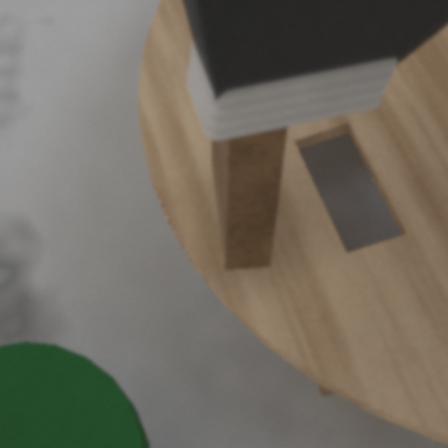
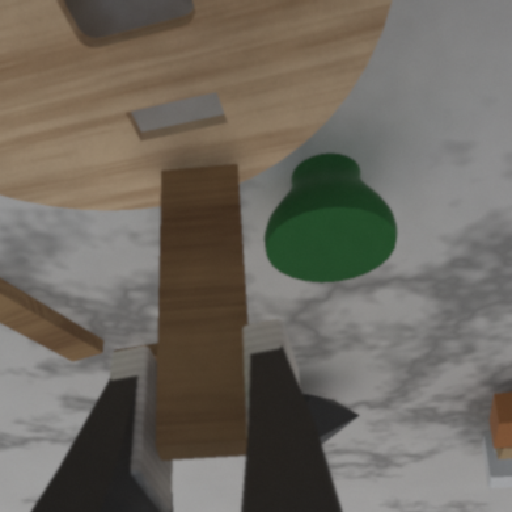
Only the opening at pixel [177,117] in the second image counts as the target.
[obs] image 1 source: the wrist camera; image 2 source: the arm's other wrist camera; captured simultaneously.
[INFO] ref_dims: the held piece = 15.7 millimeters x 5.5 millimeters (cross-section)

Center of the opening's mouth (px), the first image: (347, 185)
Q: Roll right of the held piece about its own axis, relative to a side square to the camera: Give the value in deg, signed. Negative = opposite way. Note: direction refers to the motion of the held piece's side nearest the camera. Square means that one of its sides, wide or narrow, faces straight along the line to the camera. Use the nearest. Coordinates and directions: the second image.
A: -4.6
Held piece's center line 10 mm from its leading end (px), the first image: (241, 174)
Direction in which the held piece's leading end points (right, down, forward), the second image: [-0.02, -0.85, 0.53]
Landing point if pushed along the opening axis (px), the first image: (241, 220)
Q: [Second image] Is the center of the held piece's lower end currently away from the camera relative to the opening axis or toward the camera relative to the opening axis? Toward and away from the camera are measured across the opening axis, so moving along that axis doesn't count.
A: Away
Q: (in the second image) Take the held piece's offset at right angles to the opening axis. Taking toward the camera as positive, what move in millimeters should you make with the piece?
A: 13.6 mm
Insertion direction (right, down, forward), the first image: [0.27, 0.62, 0.74]
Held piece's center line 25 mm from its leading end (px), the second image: (202, 270)
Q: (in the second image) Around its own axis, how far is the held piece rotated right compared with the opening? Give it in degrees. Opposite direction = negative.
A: 11.7
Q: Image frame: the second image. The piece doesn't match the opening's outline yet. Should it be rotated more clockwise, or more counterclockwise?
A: It should be rotated more counterclockwise.
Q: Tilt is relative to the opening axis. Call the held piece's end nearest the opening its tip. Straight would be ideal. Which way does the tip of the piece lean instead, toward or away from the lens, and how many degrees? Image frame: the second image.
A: Away from the lens, 8.1°
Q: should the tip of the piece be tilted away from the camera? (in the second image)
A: no
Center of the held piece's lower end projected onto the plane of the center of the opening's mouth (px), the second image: (201, 168)
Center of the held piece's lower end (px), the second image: (200, 177)
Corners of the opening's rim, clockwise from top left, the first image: (293, 140), (348, 122), (407, 234), (346, 253)
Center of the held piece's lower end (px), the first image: (239, 211)
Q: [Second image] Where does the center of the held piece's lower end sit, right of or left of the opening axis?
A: Right
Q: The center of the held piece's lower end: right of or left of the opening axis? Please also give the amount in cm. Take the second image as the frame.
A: 0.51 cm right
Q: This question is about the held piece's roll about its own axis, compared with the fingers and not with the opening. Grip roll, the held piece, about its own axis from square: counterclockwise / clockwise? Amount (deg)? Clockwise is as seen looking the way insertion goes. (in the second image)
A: 11.5° clockwise
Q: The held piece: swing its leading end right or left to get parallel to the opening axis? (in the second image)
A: Right
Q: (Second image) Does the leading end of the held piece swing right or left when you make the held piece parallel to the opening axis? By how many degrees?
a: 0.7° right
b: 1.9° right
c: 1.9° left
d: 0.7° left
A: b
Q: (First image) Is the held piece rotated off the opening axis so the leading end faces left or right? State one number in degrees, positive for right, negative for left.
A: -7.8
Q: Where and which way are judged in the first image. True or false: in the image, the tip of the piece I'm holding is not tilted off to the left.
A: False
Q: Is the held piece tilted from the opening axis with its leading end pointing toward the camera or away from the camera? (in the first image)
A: Away
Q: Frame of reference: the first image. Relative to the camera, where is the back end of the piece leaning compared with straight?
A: Toward the camera
